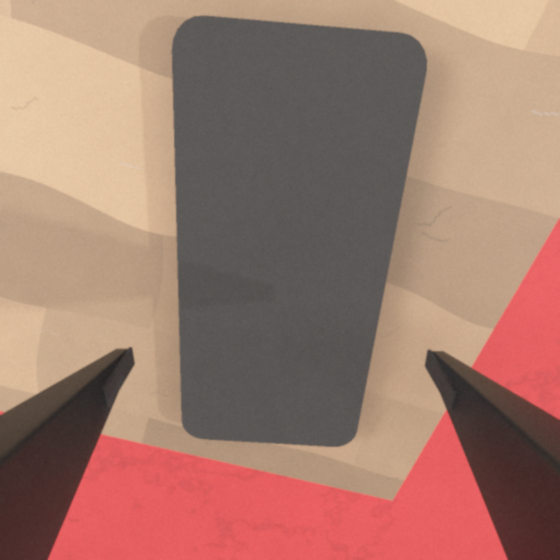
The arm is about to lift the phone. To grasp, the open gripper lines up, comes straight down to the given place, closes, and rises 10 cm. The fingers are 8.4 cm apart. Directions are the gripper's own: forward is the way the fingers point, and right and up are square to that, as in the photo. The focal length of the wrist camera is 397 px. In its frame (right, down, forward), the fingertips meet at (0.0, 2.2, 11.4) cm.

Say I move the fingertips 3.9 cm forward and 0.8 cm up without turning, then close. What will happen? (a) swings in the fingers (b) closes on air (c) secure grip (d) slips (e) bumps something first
c

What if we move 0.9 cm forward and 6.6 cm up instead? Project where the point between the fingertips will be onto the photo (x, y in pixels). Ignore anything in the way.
(281, 108)

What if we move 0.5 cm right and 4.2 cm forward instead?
(293, 295)

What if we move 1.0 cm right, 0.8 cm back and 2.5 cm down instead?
(313, 443)

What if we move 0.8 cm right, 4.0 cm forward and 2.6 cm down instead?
(300, 355)

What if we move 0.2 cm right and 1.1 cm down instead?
(286, 387)

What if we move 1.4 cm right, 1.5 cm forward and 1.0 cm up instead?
(323, 301)

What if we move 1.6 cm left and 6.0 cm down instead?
(231, 503)
